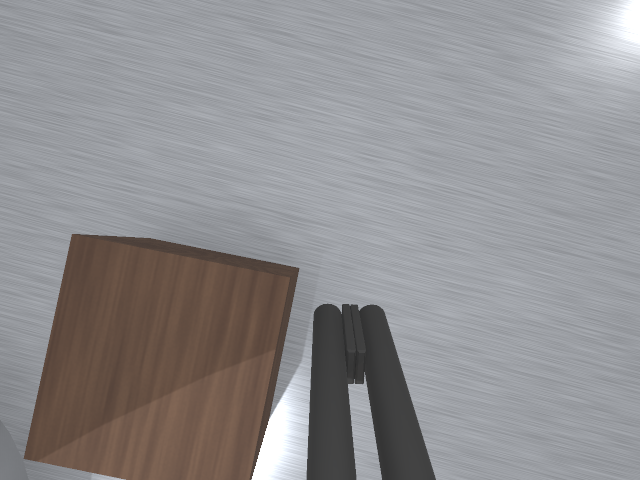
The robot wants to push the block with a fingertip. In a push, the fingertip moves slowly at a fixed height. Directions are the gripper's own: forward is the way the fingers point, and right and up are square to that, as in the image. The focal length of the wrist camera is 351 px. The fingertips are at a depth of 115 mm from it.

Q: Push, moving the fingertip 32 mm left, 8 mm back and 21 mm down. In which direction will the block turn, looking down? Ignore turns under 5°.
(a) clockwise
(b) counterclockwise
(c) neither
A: a

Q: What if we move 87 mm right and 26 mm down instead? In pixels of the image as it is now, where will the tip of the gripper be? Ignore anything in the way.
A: (593, 387)

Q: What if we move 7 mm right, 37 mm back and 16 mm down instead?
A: (384, 460)

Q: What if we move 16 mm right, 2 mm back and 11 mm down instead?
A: (395, 349)
